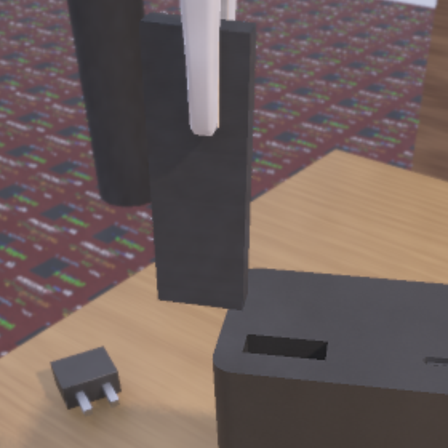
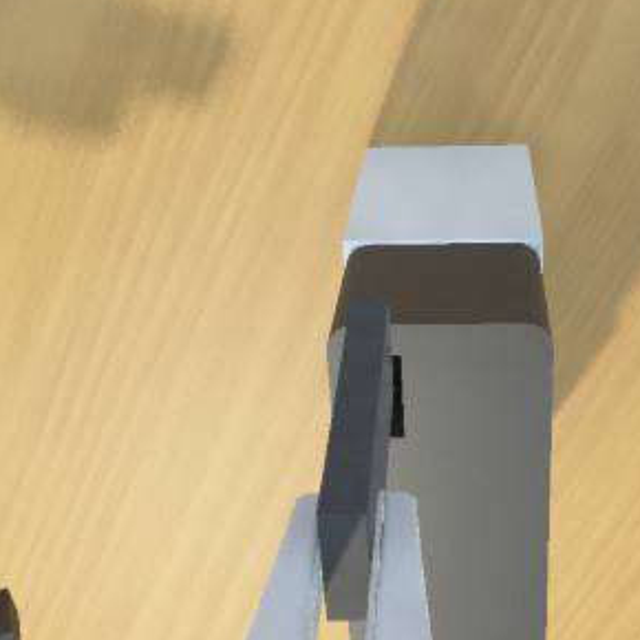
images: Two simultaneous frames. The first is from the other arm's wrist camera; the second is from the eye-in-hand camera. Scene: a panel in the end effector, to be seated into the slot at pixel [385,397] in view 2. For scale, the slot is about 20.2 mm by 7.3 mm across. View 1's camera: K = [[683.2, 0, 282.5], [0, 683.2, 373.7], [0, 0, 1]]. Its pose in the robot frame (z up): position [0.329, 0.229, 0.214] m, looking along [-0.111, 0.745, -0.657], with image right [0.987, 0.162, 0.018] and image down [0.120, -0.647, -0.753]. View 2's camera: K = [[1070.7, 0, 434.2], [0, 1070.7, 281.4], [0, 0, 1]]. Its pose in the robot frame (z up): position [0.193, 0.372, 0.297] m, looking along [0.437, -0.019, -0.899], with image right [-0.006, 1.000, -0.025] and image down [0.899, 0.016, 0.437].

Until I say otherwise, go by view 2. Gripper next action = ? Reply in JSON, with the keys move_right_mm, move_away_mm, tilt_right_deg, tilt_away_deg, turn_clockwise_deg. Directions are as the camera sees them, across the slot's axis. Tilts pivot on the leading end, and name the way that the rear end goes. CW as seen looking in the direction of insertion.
{"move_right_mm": 3.8, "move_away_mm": 19.2, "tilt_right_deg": -1, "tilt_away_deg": -2, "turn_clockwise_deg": 0}
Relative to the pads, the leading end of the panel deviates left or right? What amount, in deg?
0 degrees
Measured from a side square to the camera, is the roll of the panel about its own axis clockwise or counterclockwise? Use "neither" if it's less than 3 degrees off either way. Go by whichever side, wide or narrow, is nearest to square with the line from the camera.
counterclockwise
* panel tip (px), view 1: [203, 297]
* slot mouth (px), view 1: [285, 346]
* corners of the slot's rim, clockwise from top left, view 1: [247, 333], [328, 341], [325, 360], [242, 352]
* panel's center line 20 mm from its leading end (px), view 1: [202, 220]
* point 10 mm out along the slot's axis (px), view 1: [286, 313]
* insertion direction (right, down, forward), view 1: [-0.02, 0.75, 0.66]
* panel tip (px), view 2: [372, 345]
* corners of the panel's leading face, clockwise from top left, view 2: [350, 299], [388, 298], [393, 388], [357, 389]
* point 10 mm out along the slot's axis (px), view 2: [381, 424]
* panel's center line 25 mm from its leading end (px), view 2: [363, 424]
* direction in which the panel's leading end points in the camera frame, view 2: [0.01, -0.48, 0.88]
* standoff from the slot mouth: 12.9 mm
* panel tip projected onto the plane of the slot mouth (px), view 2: [377, 313]
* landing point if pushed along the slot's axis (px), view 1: [206, 340]
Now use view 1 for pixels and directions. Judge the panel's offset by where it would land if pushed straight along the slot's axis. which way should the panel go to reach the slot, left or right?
right
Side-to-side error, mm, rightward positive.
-19.4 mm
